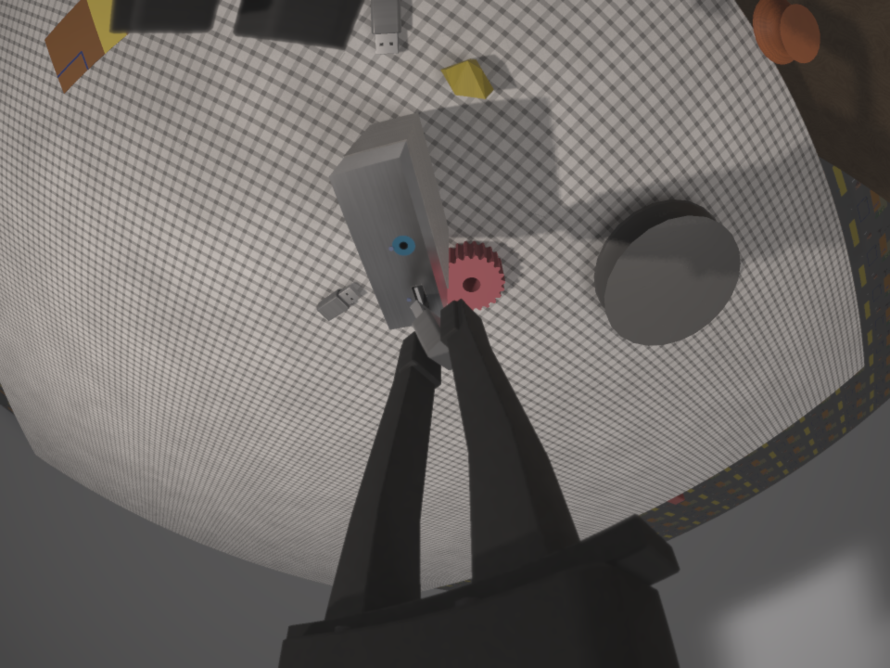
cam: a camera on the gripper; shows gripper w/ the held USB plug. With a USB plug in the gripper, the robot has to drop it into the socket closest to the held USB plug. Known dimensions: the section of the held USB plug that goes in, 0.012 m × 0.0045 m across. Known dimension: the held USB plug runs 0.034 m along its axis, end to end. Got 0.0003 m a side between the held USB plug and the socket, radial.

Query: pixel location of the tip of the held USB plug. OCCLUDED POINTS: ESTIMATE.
[422, 310]
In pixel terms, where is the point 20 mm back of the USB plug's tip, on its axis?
[436, 335]
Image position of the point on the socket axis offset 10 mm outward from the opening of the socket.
[419, 311]
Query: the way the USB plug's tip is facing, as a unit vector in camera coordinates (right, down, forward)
[-0.32, -0.55, 0.77]
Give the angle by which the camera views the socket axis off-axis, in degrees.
37°
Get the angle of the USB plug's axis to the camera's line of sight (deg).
35°
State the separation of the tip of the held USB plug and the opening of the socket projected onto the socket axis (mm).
3 mm
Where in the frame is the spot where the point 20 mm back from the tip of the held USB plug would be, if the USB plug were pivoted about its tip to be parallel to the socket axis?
[419, 340]
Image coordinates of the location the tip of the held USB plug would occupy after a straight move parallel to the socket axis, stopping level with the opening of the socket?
[422, 305]
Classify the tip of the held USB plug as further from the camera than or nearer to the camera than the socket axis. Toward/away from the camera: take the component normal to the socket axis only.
Further
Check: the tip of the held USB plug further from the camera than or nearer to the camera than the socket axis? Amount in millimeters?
Further, 5 mm
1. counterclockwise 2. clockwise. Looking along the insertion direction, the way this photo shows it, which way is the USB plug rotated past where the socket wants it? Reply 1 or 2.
1
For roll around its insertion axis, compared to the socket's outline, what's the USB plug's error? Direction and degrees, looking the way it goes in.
Counterclockwise 28°
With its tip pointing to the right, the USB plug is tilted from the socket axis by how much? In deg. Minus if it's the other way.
-19
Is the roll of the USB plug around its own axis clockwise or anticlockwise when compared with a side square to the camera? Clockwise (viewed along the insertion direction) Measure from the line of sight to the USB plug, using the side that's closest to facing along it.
Anticlockwise
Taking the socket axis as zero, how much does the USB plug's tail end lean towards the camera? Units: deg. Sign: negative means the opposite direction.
+8
